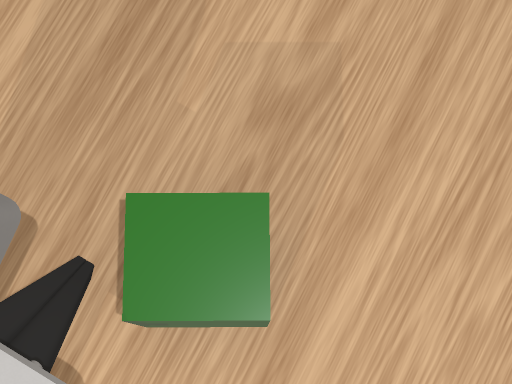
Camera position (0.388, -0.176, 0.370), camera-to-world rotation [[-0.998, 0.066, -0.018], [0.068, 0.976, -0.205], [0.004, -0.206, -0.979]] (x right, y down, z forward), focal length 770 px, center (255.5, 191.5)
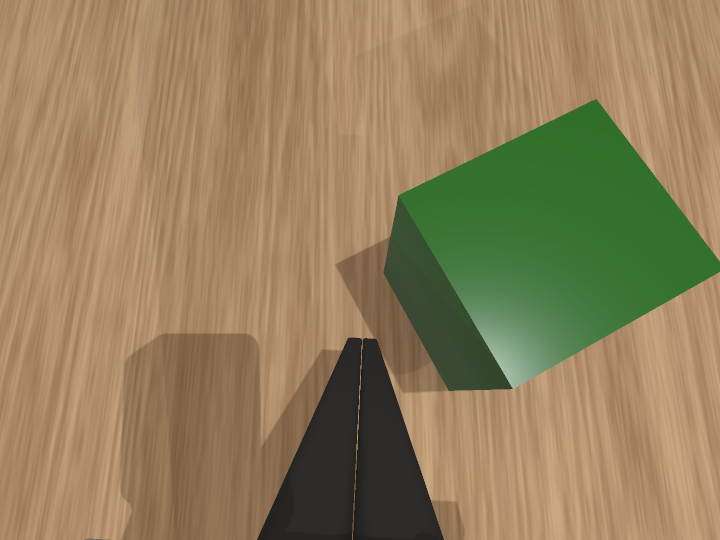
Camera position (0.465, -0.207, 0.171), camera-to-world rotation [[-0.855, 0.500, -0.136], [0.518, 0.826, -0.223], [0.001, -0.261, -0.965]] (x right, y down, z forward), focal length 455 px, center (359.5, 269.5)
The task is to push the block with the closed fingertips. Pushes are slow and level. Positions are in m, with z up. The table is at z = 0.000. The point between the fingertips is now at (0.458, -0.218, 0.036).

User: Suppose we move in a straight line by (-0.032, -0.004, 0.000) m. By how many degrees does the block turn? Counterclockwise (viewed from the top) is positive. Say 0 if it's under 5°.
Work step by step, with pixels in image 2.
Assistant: The push goes from (361, 348) to (444, 283).
In image 2, it goes mostly right.
The center of mass is at (509, 271).
The push's line passes above the center of mass.
Pushing right, above the center of mass, turns it clockwise.
Answer: -7

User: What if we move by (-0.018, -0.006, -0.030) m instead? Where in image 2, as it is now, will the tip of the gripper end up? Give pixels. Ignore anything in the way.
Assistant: (396, 315)

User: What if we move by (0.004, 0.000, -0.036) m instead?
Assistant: (351, 363)

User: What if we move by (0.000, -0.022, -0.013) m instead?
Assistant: (326, 294)
